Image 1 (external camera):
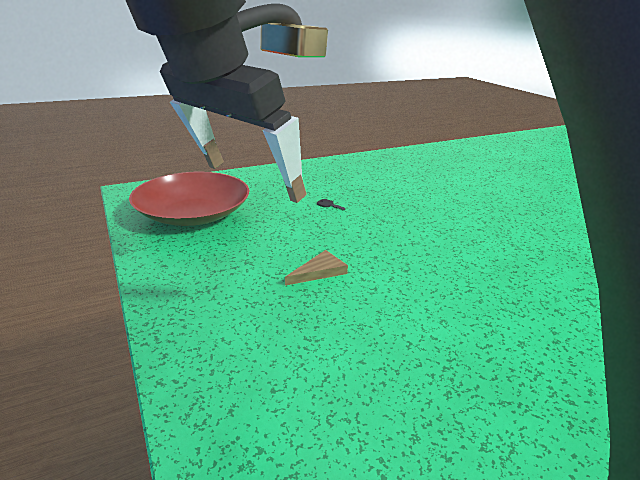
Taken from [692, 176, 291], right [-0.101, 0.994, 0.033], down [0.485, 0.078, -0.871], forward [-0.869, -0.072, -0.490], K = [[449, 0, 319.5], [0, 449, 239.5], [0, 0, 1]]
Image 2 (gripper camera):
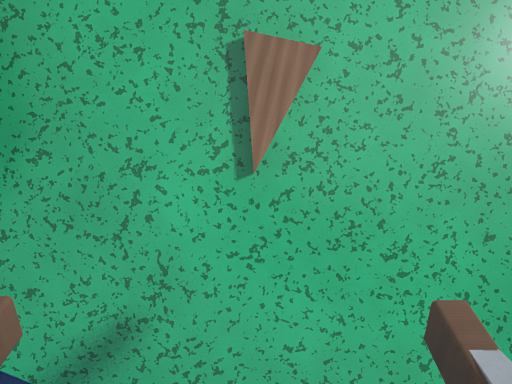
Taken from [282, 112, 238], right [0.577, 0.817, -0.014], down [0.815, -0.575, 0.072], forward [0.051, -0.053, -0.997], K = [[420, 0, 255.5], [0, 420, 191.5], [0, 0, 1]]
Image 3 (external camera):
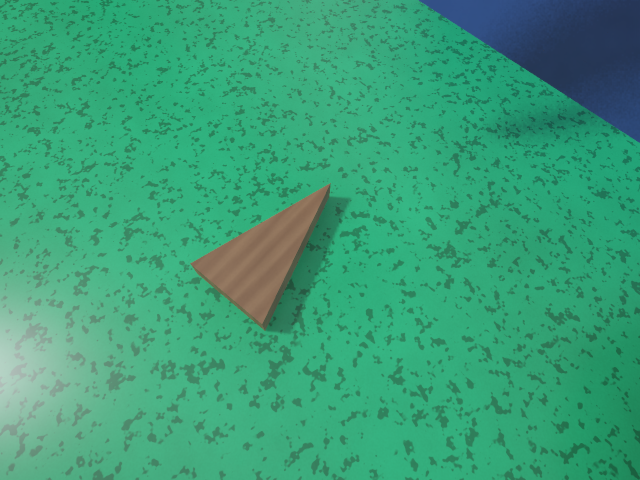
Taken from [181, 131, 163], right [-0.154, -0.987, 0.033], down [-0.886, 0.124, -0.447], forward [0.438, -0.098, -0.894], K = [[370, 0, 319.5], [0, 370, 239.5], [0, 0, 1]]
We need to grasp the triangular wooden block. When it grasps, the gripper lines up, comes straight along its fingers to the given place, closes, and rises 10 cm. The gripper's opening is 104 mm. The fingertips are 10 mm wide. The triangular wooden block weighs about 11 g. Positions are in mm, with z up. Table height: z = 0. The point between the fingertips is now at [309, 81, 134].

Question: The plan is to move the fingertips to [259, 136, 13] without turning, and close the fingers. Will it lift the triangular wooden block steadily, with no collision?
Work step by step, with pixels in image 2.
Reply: Open fingertips: [176, 99] and [372, 100]
Their height above the table: 13 mm
Way in: clear.
The fingers overlap it by 1 mm from their tips.
They meet a corner or a slope.
That's too steep for friction to hold.
Answer: No

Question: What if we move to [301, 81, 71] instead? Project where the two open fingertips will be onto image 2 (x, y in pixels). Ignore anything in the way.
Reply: [96, 243] and [354, 245]
